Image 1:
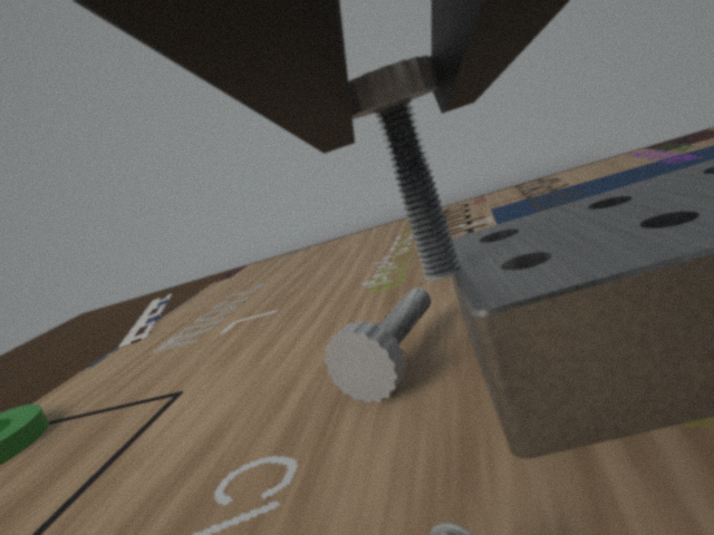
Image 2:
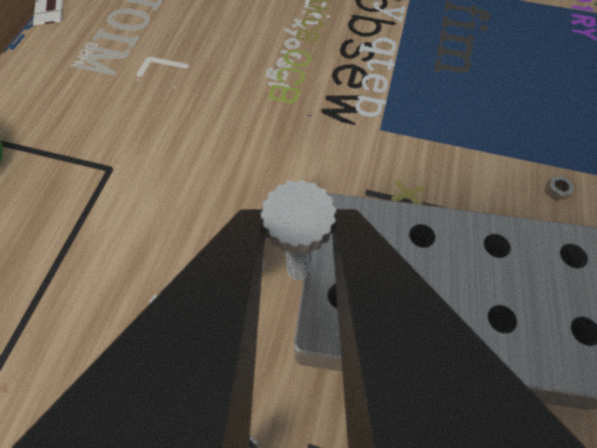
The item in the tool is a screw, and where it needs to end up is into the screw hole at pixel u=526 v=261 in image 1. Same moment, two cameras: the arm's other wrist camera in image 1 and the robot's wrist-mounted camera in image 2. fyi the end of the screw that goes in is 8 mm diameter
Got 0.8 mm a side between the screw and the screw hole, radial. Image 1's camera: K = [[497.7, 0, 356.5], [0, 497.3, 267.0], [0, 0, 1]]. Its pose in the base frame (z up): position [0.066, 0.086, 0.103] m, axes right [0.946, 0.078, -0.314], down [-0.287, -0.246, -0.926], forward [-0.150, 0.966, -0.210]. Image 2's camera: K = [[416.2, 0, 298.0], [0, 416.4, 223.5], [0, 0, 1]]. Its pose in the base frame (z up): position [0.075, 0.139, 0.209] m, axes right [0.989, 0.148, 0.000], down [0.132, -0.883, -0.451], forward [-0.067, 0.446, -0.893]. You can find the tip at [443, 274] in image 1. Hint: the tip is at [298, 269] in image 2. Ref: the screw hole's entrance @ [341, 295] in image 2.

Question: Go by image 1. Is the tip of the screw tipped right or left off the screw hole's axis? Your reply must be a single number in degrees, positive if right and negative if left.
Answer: 0

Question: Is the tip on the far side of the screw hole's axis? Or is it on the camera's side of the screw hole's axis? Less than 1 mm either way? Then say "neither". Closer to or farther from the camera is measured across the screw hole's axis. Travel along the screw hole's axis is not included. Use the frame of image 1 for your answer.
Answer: Far side

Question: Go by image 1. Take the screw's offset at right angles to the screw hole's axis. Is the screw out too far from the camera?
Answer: Yes

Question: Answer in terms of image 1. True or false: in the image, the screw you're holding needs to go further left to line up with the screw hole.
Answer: False

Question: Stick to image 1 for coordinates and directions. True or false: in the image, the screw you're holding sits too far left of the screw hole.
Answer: True
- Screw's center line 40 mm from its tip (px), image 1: [386, 84]
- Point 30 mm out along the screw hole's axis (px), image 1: [485, 106]
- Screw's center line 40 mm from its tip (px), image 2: [298, 215]
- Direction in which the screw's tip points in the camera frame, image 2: [0.00, 0.45, 0.89]
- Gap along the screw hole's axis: 0.2 mm
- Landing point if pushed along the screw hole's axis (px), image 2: [298, 269]
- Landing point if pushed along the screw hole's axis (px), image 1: [443, 274]

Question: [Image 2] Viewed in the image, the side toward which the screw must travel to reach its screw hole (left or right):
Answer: Right

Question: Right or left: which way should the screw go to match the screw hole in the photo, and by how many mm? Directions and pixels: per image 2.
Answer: Right, 15.8 mm
